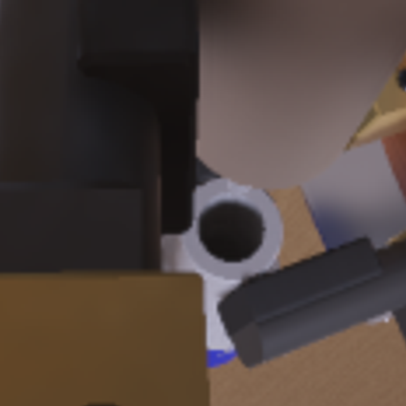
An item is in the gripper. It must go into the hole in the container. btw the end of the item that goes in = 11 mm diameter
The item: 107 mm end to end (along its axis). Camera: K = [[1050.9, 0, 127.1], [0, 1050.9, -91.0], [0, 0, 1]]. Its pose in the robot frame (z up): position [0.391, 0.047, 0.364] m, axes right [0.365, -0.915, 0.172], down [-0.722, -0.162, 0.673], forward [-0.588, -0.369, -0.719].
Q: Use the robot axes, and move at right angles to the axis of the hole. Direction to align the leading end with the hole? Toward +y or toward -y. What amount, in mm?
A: -y, 0.9 mm

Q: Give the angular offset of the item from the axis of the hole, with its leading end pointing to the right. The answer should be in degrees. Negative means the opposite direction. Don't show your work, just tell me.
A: 0

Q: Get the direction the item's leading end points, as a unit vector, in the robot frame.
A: [-0.84, -0.43, -0.34]

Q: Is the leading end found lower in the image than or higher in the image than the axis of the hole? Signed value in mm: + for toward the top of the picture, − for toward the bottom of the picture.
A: 0.7

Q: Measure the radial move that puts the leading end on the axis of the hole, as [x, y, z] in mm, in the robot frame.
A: [0.1, -0.9, 0.8]

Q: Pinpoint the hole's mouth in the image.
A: x=231, y=227

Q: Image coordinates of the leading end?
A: x=236, y=190

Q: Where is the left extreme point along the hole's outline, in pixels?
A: x=197, y=227

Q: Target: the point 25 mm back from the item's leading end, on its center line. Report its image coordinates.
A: x=249, y=148

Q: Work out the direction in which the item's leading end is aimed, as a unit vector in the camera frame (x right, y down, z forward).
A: [0.03, 0.45, 0.89]

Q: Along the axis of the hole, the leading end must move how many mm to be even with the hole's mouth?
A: Unclear from nearly end-on: roughly 24 to 44 mm. A look from the side would help.

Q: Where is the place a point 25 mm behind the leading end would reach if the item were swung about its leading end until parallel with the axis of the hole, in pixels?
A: x=249, y=148

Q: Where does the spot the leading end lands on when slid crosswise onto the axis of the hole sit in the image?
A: x=242, y=194

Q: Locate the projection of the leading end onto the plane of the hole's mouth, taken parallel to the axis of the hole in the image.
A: x=225, y=223

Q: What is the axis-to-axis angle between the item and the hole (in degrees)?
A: 0°
